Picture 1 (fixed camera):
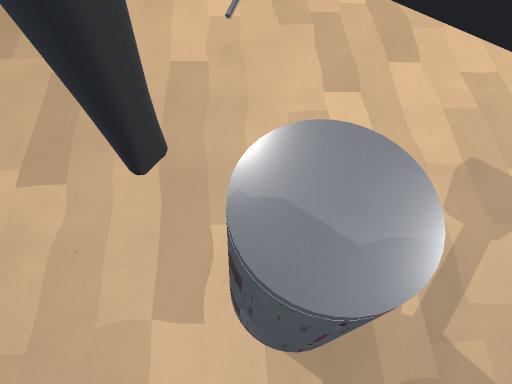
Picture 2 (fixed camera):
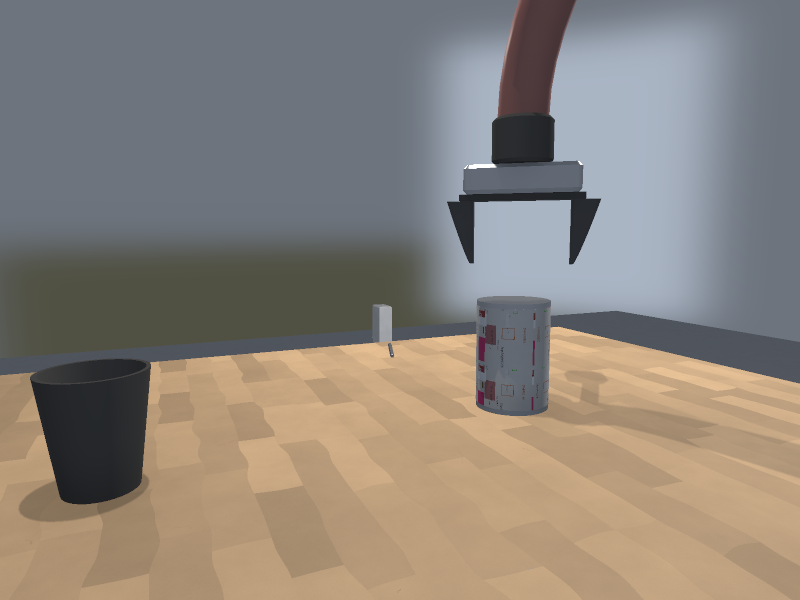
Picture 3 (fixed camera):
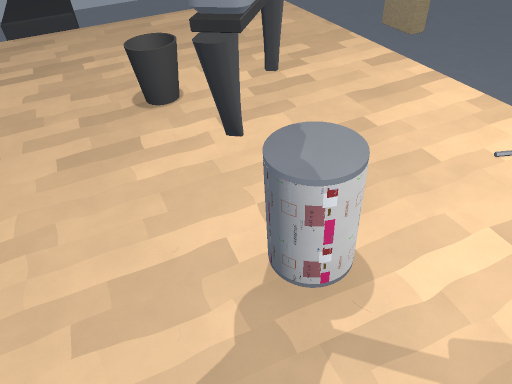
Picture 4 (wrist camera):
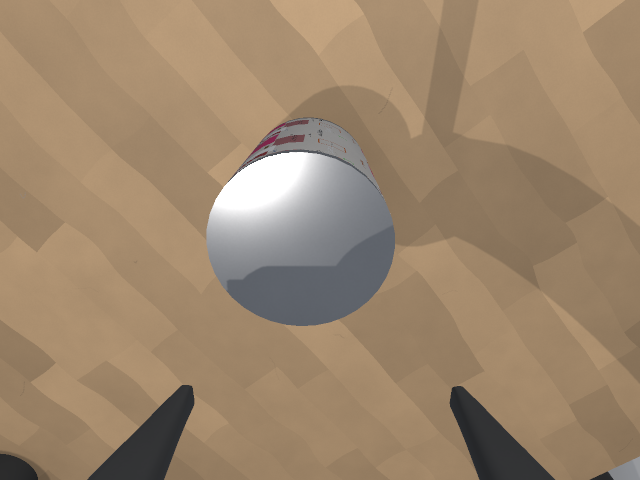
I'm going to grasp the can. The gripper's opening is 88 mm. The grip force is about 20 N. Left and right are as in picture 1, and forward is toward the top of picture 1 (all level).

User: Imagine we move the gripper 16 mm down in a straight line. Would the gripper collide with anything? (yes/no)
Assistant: no
